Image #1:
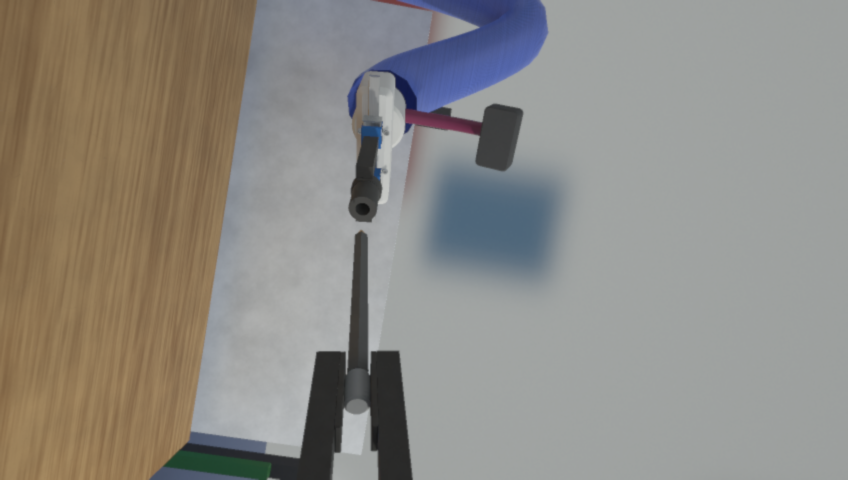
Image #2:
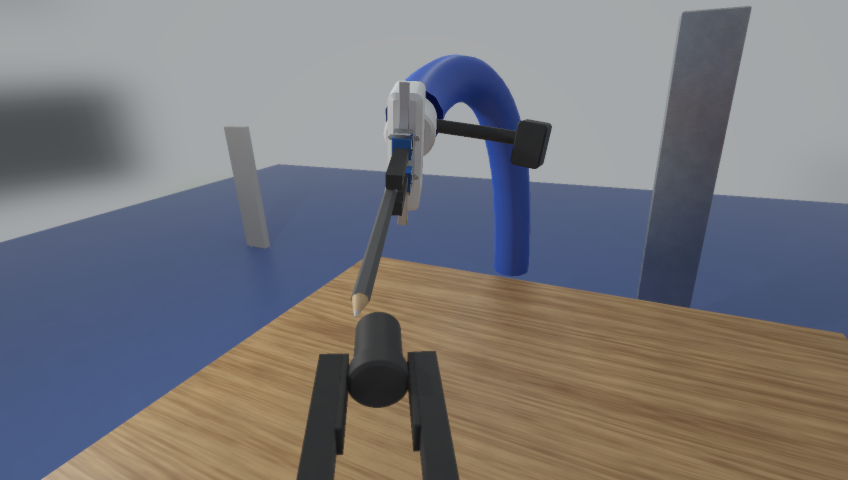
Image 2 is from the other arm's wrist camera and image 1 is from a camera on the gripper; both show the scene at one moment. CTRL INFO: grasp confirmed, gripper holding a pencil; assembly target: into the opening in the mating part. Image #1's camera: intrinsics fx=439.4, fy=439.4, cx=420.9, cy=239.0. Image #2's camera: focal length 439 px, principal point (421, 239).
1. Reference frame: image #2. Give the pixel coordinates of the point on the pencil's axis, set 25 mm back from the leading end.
(364, 283)

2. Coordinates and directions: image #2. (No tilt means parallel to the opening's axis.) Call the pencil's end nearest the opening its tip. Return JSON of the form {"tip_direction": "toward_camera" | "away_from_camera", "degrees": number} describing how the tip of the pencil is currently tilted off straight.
{"tip_direction": "away_from_camera", "degrees": 5}

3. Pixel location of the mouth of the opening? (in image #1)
(362, 209)

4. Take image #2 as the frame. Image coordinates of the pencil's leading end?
(355, 316)

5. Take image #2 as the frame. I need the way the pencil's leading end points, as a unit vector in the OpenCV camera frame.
[-0.05, 0.49, -0.87]

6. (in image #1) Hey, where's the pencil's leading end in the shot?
(361, 229)

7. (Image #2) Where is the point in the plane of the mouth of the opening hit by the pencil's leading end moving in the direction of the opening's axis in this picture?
(354, 330)

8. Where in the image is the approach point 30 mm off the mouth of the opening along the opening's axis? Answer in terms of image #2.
(378, 291)

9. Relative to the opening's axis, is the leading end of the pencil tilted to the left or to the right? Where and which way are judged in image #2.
Left

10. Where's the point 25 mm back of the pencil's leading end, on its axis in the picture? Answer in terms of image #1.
(360, 247)

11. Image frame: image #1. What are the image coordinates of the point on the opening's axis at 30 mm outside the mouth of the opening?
(357, 233)

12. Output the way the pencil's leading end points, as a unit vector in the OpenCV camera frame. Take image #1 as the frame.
[-0.11, -0.42, 0.90]

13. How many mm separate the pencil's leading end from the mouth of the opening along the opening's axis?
9.6 mm

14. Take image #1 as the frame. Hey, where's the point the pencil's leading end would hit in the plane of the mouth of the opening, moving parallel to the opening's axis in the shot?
(362, 222)

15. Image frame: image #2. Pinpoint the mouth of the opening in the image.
(378, 330)

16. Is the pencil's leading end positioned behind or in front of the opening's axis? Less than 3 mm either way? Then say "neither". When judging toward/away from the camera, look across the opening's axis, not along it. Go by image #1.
Behind

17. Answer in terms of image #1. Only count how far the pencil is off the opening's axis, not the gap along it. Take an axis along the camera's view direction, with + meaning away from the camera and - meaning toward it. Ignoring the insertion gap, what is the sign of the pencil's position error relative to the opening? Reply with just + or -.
+
